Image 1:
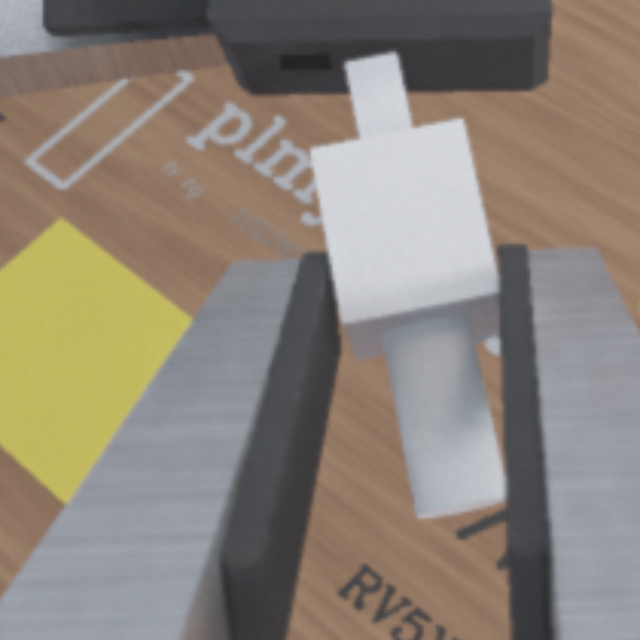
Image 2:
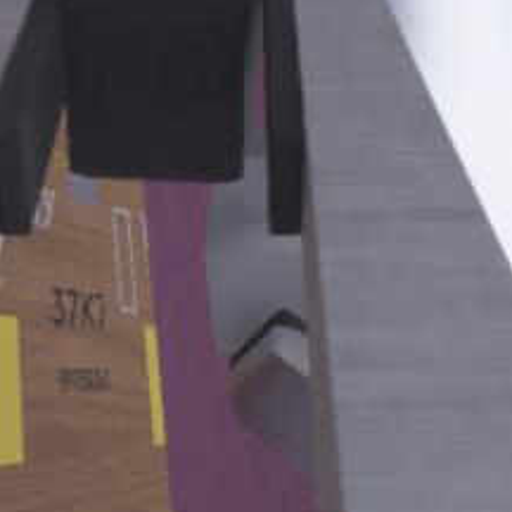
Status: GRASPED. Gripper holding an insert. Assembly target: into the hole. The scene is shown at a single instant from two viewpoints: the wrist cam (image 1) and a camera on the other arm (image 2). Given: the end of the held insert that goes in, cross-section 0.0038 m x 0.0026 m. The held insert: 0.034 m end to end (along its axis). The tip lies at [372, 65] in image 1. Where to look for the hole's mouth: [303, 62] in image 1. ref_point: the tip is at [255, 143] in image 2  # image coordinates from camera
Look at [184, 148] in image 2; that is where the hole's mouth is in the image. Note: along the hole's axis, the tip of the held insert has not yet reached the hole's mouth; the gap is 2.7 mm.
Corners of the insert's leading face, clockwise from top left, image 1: [345, 62], [396, 52], [398, 68], [348, 77]
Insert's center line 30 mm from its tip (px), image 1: [451, 453]
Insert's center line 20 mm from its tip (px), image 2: [268, 302]
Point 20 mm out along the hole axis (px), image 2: [187, 347]
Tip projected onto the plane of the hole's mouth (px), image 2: [255, 116]
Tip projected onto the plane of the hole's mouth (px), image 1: [372, 31]
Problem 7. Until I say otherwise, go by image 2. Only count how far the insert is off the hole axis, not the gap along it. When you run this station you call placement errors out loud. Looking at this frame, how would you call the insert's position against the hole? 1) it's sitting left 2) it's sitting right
2
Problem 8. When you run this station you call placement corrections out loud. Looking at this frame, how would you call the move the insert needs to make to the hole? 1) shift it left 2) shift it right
1
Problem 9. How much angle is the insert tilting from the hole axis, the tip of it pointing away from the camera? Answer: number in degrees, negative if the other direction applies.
-11
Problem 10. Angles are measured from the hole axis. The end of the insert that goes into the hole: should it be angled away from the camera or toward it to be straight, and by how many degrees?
Away from the camera, 11°
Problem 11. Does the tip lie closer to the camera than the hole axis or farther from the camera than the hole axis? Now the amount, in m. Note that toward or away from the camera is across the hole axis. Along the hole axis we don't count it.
Farther, 0.0054 m
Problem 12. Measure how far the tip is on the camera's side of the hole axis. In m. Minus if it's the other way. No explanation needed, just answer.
-0.0054
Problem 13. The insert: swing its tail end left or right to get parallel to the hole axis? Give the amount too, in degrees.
Left, 5 deg
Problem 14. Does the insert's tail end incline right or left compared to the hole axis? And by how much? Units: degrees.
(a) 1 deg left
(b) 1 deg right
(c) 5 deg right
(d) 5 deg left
c
